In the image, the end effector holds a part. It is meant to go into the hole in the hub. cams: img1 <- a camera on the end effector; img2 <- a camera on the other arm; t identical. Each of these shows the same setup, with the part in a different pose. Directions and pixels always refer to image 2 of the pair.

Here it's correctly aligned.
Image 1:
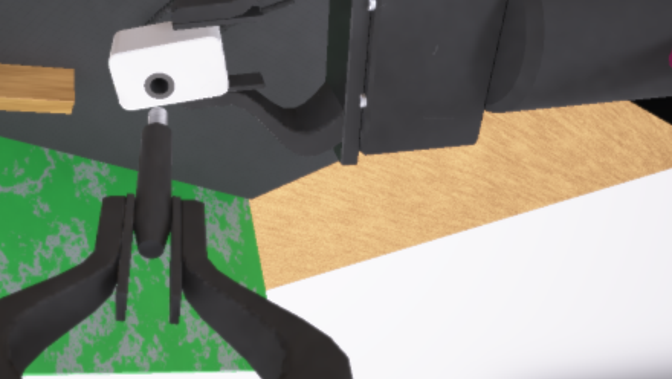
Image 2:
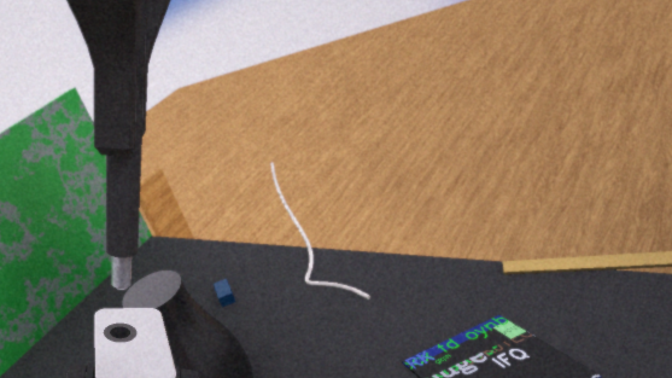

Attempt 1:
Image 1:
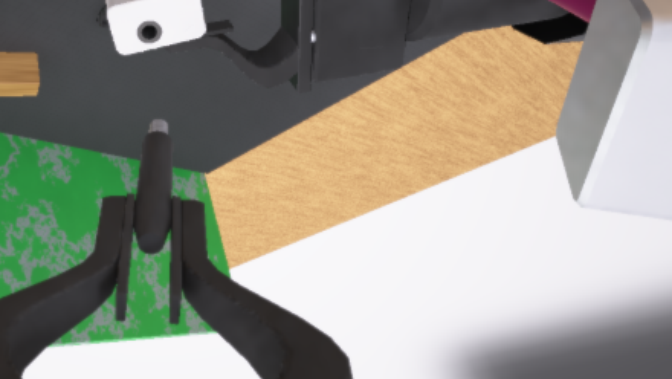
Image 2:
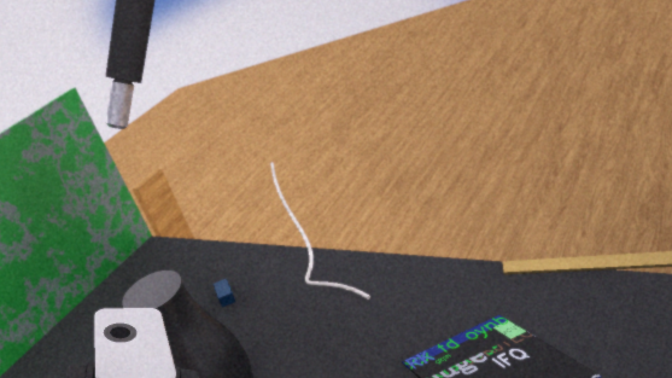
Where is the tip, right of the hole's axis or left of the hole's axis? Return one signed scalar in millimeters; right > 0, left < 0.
-2

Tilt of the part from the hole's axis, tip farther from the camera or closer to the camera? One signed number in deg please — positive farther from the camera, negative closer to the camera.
-5.6

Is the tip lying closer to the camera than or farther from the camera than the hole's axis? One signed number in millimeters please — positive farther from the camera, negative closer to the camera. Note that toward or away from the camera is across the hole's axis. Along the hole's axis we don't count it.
2

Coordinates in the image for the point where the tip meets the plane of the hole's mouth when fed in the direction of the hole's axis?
[113, 329]

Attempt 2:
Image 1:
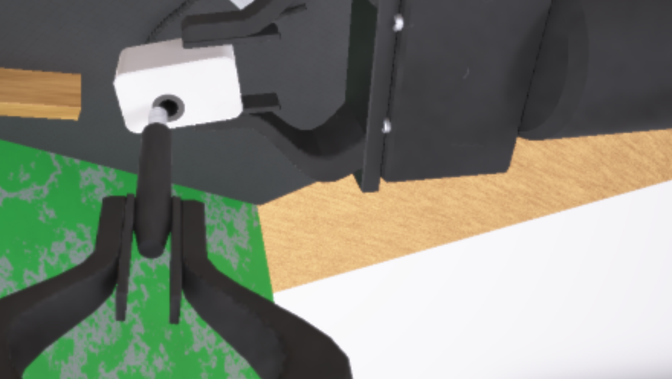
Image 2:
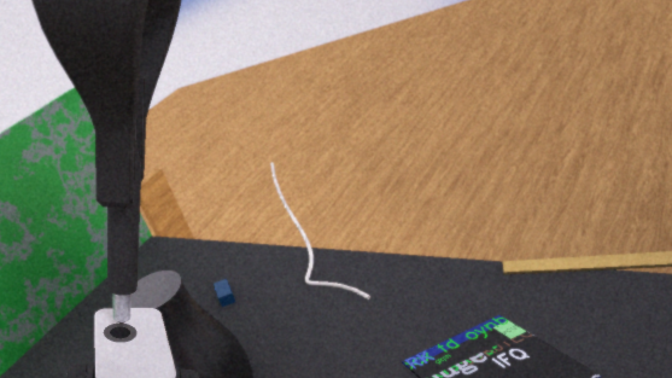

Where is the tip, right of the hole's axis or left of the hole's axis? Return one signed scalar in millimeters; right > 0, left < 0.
0

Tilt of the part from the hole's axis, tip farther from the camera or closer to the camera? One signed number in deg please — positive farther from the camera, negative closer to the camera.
0.9

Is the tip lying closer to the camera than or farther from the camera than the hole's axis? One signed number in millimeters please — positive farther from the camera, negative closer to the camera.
3

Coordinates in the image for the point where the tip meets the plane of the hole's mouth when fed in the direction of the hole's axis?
[121, 327]

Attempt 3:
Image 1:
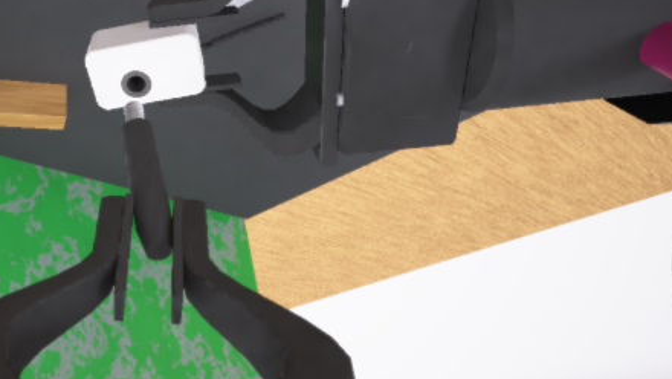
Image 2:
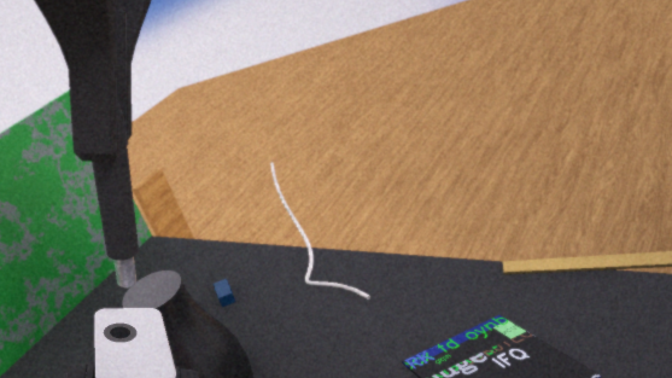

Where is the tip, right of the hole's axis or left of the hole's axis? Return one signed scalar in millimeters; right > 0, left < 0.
2

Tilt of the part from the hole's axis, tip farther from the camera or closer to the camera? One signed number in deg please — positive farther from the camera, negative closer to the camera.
8.8

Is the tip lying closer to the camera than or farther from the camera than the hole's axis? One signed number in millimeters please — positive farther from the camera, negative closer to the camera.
0

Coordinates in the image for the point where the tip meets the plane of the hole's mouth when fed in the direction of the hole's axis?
[125, 333]

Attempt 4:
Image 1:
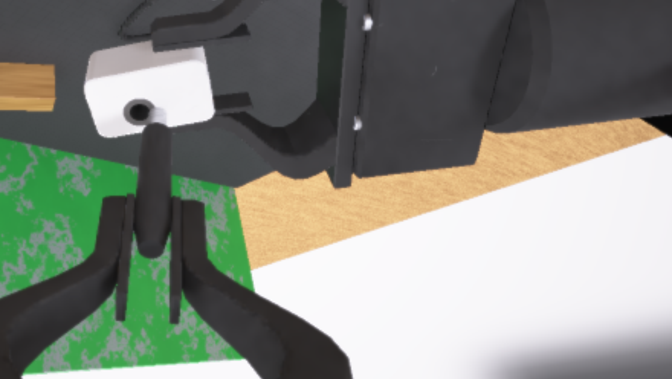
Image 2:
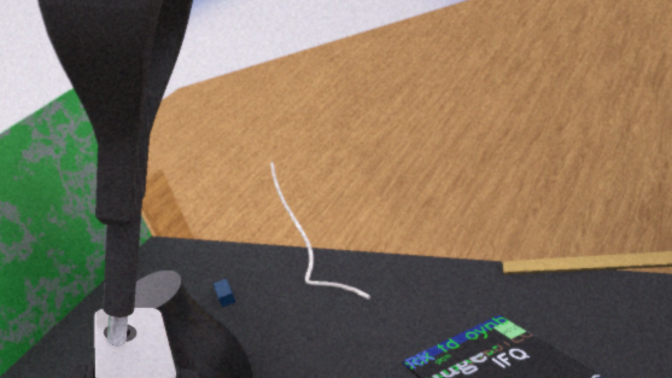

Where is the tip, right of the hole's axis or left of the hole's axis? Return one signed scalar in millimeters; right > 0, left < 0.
-1

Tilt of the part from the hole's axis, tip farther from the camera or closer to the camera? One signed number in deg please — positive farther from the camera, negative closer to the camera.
-1.6

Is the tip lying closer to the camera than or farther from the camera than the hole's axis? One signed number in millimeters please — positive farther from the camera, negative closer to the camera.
-5

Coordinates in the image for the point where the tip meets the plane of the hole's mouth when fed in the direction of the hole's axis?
[116, 343]
